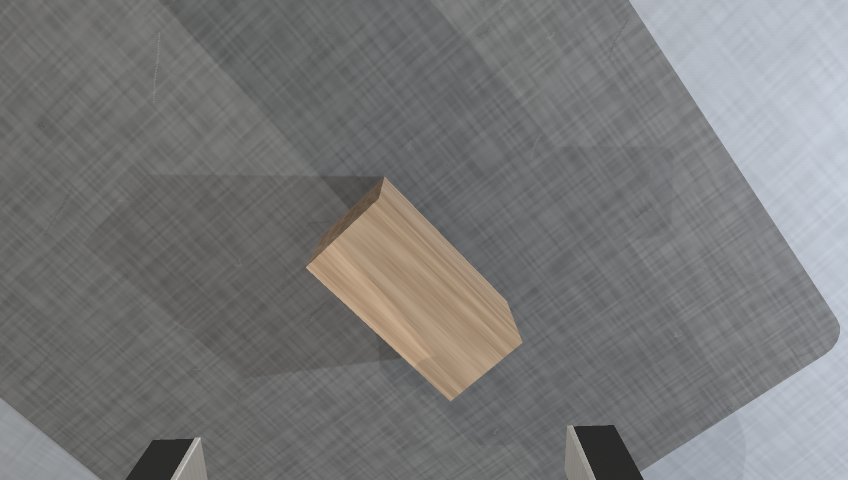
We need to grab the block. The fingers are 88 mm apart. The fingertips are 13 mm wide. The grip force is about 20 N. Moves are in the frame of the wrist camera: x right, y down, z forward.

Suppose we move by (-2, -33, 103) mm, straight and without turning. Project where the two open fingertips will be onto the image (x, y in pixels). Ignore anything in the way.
(294, 288) and (501, 281)

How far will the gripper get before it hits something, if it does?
All the way

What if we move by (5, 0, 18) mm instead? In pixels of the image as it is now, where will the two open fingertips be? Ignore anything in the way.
(247, 434) and (567, 423)

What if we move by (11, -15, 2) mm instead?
(252, 393) and (608, 382)

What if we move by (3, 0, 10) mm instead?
(231, 443) and (566, 432)
